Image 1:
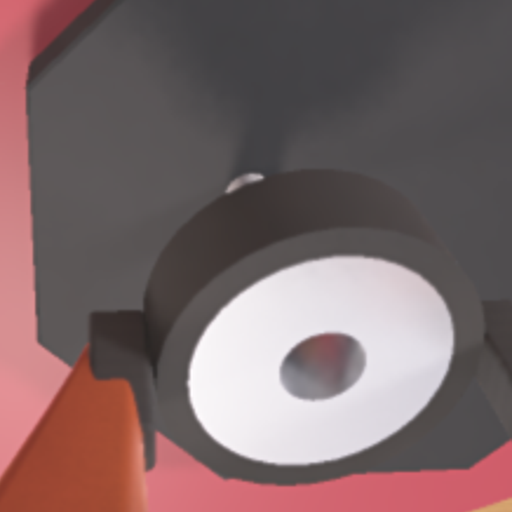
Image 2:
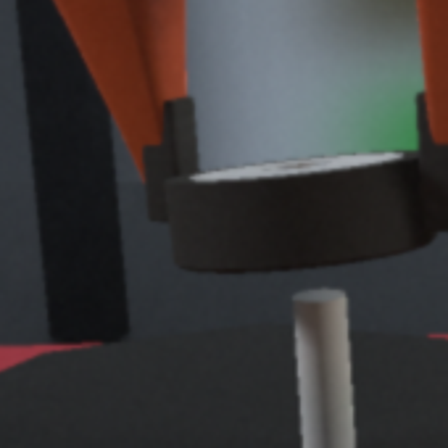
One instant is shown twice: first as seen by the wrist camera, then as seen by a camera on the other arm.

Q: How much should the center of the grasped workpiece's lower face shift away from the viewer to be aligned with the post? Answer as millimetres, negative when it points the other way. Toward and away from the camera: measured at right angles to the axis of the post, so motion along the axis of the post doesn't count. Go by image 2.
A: +4.3

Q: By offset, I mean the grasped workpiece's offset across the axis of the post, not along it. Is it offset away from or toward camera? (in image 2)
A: Toward

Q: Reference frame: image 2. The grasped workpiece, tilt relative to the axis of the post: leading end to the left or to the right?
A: right

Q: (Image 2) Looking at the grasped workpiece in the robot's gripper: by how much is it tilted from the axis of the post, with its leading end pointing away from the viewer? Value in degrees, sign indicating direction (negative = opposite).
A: -4
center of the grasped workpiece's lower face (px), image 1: [292, 296]
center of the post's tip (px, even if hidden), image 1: [280, 286]
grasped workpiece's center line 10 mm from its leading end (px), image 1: [313, 344]
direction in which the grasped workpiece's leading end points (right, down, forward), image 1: [-0.14, -0.44, 0.89]
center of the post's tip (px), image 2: [319, 295]
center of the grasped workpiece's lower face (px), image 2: [304, 251]
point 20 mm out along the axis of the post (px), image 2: [311, 180]
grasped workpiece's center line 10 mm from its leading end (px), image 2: [298, 191]
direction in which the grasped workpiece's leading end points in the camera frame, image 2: [0.11, 0.99, 0.09]
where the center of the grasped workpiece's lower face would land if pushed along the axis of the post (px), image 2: [308, 302]
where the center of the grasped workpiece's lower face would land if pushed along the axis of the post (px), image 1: [280, 260]

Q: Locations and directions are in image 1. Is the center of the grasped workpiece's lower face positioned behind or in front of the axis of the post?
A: in front

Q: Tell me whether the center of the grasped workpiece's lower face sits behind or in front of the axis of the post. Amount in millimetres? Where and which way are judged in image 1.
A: 4.6 mm in front

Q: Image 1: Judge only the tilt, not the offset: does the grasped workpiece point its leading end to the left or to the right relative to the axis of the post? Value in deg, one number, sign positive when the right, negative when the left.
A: -3

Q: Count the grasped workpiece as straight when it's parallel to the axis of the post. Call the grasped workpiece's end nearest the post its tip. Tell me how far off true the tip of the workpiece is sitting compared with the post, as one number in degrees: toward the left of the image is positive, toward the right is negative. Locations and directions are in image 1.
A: 3°
